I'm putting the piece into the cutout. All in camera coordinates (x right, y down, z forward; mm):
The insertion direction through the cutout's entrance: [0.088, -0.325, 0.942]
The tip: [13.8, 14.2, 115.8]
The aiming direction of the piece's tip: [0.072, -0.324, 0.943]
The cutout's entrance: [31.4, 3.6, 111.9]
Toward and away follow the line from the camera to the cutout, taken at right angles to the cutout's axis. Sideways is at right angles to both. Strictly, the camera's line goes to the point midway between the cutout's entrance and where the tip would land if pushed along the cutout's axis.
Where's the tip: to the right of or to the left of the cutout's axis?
Left

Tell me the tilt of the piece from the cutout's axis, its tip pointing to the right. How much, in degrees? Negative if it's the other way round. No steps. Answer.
-1

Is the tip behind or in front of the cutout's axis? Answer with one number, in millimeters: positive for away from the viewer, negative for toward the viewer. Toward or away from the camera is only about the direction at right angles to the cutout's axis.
+5.9
